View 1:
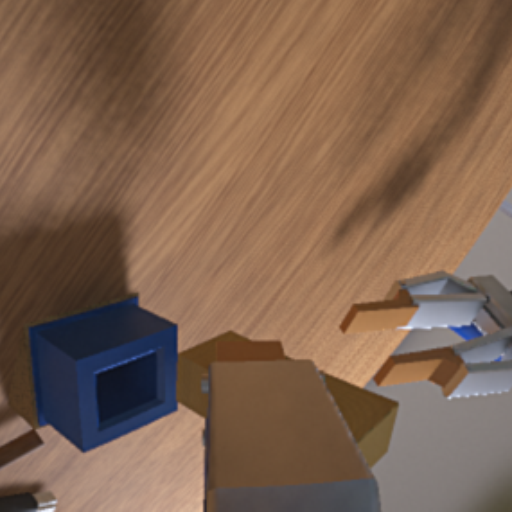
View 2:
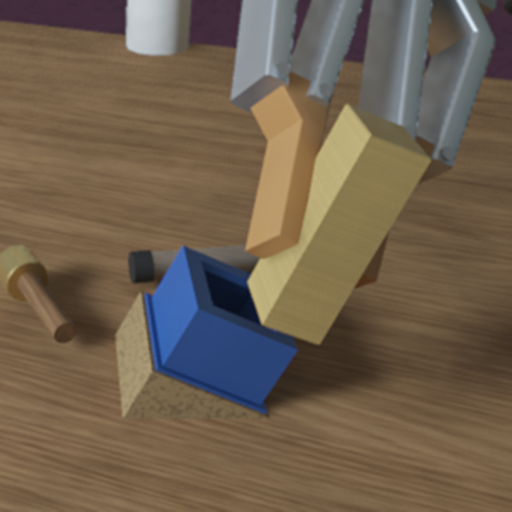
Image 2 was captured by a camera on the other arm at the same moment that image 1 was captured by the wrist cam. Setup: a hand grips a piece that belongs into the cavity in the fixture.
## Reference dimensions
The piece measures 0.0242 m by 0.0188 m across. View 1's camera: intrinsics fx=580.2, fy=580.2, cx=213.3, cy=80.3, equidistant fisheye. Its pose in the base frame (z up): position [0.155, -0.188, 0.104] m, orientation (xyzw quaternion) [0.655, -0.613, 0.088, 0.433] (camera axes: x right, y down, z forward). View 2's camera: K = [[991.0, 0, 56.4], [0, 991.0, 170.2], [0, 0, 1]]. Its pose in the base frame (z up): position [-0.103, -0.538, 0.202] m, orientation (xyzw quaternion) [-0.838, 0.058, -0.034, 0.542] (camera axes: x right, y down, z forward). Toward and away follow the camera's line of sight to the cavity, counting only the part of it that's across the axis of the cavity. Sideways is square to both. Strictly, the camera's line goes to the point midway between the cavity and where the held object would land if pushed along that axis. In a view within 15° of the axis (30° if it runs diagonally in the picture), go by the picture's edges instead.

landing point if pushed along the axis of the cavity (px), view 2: (264, 338)
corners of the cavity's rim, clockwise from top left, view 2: (206, 265), (256, 286), (270, 326), (217, 304)
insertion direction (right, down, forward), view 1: [-0.73, -0.03, 0.69]
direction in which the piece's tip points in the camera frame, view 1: [-0.72, -0.09, 0.68]
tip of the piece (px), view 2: (281, 313)
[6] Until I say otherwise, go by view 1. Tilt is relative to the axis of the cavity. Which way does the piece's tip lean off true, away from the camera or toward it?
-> Toward
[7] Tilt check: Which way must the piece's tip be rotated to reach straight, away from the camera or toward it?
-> The tip must be rotated 2° away from the camera.
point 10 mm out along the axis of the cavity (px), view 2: (252, 271)
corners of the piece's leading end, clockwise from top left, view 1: (177, 353), (228, 331), (224, 374), (175, 398)
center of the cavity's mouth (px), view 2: (237, 295)
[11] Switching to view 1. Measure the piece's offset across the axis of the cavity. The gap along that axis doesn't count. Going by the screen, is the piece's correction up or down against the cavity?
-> The correction is down on the screen.
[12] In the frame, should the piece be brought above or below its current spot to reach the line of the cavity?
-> Below
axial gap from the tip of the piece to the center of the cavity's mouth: 10.2 mm
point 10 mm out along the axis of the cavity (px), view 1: (152, 401)
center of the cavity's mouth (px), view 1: (131, 389)
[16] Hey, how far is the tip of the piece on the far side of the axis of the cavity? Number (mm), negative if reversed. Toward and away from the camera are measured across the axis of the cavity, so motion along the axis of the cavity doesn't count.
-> 12.7
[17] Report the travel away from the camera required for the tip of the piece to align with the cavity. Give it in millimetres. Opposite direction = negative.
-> -12.7
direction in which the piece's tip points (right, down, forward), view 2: [-0.37, 0.85, 0.38]
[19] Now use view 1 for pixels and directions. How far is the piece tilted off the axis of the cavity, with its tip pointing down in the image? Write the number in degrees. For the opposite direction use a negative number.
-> -2
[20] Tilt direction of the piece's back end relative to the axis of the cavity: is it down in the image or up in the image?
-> down
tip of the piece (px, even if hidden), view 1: (202, 364)
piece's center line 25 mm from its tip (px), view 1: (261, 395)
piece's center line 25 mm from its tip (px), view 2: (320, 246)
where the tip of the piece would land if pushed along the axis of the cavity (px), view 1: (181, 354)
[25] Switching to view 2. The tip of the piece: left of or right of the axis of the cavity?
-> right
